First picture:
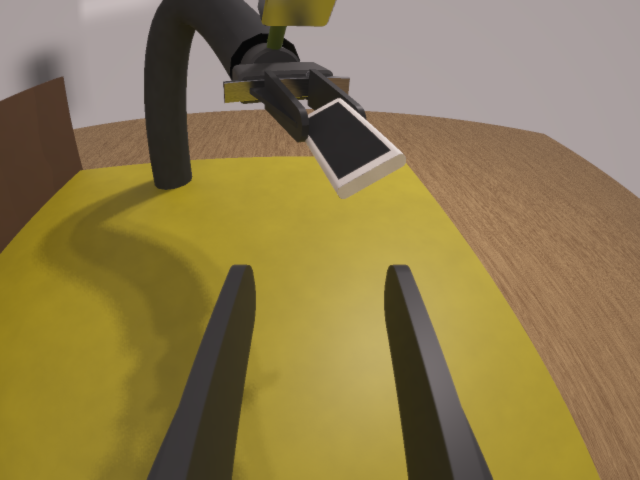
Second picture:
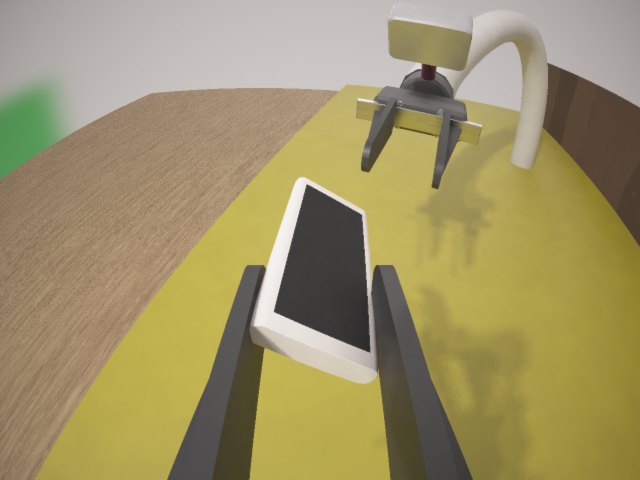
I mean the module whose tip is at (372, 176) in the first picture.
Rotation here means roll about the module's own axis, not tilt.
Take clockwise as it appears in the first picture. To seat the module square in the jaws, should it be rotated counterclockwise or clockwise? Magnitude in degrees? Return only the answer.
Clockwise, 30°
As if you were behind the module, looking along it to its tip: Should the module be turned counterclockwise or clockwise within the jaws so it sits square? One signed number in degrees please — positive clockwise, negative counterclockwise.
-30
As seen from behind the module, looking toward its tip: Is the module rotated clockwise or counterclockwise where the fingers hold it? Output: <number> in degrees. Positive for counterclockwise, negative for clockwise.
-30
